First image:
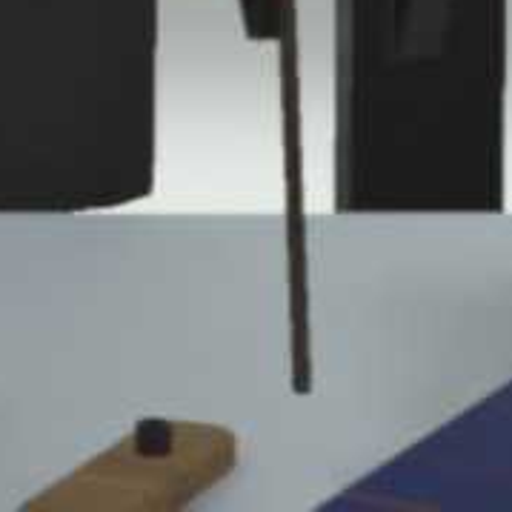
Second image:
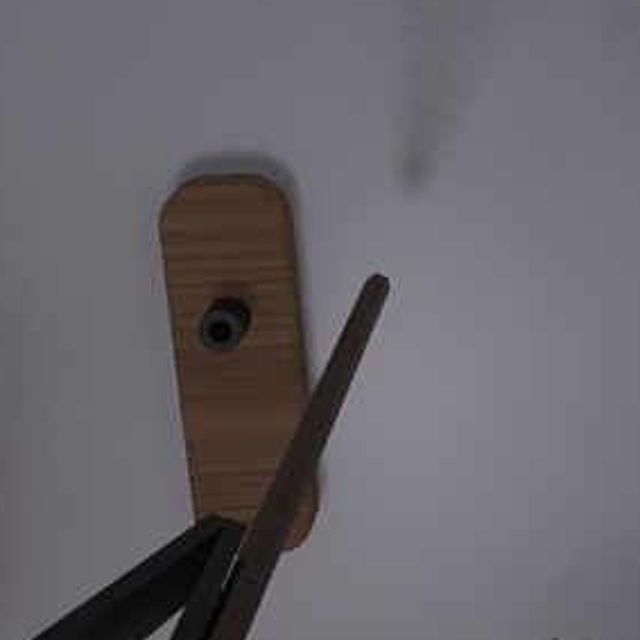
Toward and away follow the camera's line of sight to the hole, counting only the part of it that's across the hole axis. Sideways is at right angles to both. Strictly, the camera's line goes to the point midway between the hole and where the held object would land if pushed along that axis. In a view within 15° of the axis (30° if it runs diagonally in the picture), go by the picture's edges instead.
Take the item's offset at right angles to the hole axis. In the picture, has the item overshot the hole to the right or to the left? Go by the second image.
It has overshot to the right.
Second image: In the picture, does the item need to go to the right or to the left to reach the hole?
It needs to go to the left.
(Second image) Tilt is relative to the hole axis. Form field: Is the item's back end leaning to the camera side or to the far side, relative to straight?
The back end leans 3.0° to the far side.
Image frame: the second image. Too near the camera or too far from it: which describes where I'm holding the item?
Too near the camera.
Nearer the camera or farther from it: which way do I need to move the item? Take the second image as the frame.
Farther from it.
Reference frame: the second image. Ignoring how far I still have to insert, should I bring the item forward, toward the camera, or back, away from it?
I should bring it back.
